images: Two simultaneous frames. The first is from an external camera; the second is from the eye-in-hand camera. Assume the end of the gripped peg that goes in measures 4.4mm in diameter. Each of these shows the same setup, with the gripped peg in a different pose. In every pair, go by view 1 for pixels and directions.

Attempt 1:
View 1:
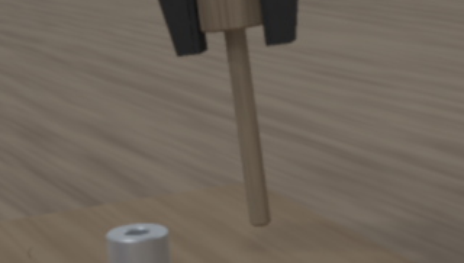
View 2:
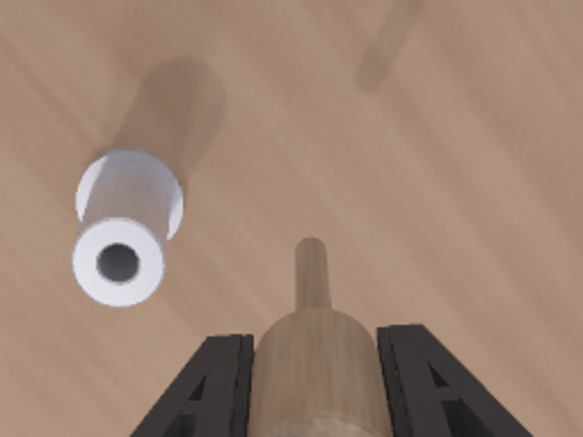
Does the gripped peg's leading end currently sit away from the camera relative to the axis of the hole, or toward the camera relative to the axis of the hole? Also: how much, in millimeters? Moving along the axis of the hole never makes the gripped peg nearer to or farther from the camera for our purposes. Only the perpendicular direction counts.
7.1 mm toward

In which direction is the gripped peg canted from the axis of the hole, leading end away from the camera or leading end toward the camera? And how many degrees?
3° toward

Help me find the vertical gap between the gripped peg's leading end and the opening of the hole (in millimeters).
1.2

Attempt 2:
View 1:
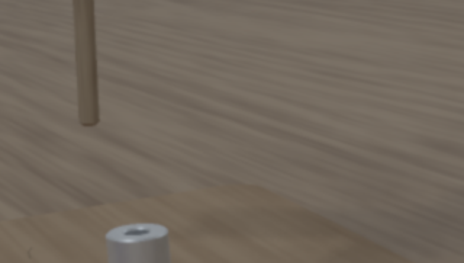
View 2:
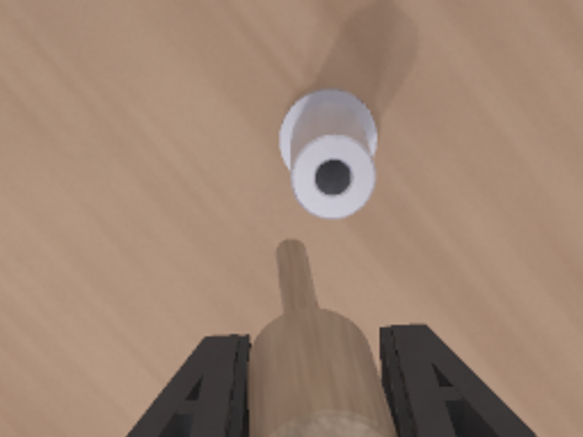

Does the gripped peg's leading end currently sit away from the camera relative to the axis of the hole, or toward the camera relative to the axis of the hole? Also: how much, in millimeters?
1.4 mm toward

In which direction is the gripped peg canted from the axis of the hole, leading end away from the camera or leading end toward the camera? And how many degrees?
1° away

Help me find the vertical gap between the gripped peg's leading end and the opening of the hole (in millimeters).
24.5

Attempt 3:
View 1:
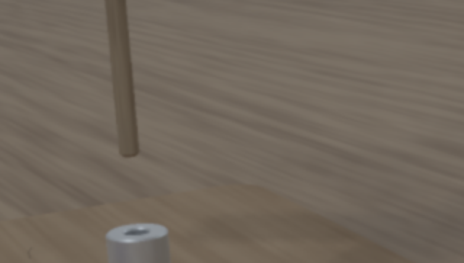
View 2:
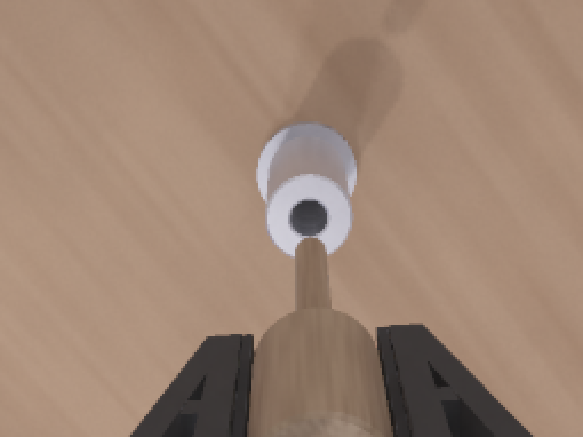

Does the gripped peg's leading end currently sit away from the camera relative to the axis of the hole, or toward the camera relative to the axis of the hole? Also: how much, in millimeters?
0.0 mm

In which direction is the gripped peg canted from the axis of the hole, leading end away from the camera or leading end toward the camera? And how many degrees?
0°

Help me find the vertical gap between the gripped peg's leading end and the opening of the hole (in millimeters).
16.7

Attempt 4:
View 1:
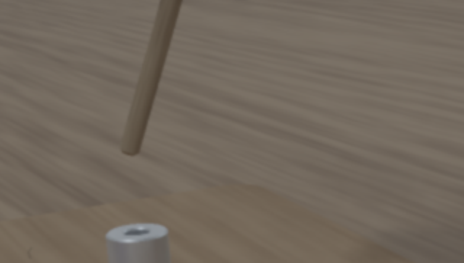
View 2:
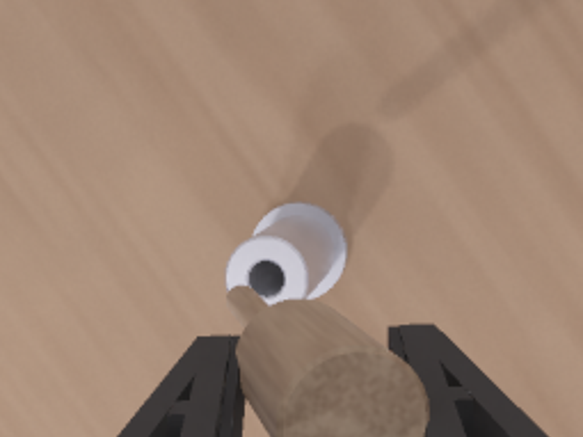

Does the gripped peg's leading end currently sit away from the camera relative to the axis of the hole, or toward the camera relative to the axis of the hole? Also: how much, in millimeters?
0.1 mm away

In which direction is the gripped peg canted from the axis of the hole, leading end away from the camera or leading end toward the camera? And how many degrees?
6° away

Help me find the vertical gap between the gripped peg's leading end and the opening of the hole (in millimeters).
17.3
